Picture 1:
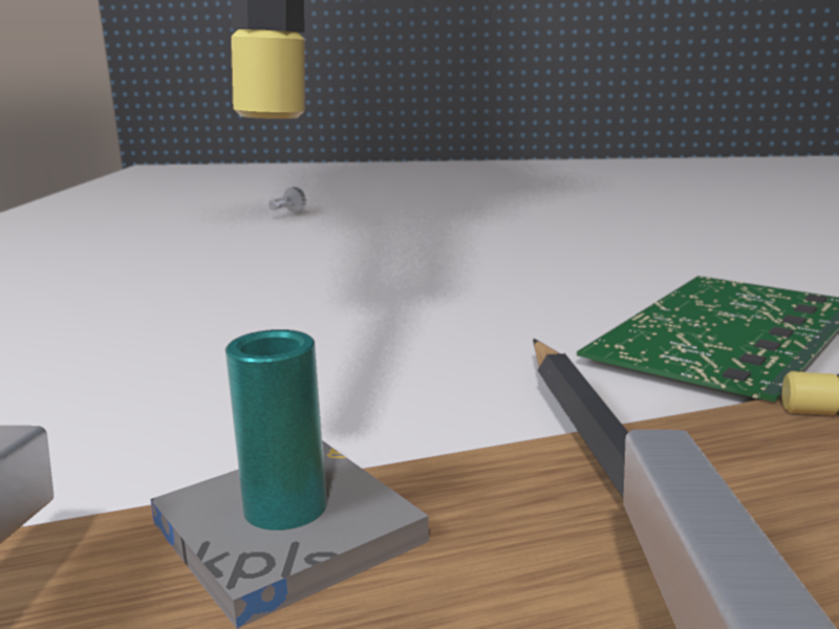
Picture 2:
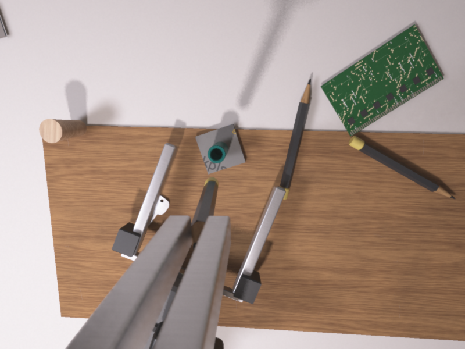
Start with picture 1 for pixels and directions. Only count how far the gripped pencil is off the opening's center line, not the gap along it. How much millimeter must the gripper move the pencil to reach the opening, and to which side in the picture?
3 mm to the left
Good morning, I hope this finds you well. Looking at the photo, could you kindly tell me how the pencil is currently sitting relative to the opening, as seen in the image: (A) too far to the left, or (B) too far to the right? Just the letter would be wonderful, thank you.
B
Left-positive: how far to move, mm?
3 mm
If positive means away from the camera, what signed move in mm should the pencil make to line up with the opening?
+17 mm
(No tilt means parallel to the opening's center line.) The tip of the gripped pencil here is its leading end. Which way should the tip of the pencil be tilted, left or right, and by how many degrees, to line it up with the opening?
Right, 4 degrees
